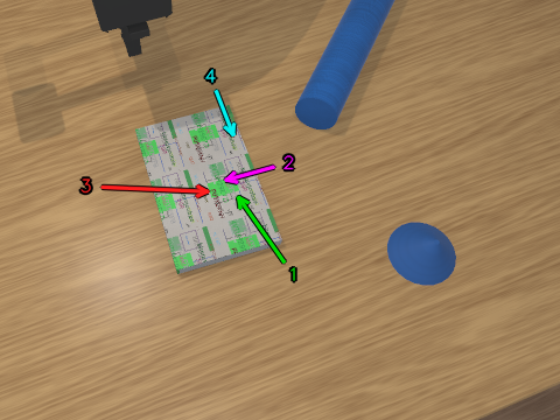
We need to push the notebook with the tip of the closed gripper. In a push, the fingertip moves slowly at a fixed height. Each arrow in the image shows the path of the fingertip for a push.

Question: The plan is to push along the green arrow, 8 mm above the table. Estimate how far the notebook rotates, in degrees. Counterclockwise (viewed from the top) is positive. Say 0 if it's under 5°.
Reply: 11

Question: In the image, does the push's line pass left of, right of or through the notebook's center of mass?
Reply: Right of it

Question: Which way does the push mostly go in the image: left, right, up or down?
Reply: up
